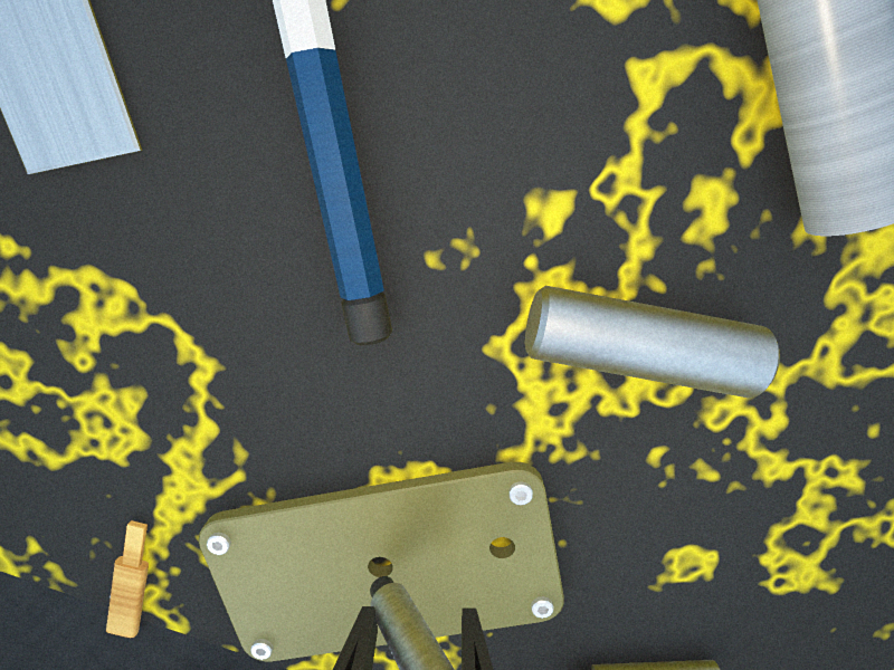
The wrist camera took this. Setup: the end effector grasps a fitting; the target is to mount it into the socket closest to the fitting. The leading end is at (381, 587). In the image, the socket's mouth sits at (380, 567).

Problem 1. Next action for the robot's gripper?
Tilt the fitting's tail end 26.0° to the left and 10.1° away from the viewer, pivoting on its leading end. Move the fitting 1.1 mm to the left and 0.8 mm toward the viewer. Then slide it straight in.
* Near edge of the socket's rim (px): (382, 557)
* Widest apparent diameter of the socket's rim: 25 px
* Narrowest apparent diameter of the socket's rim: 20 px
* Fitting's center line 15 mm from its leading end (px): (406, 633)
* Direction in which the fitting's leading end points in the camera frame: [-0.45, -0.21, 0.87]
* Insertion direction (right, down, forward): [0.02, -0.31, 0.95]
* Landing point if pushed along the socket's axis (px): (384, 570)
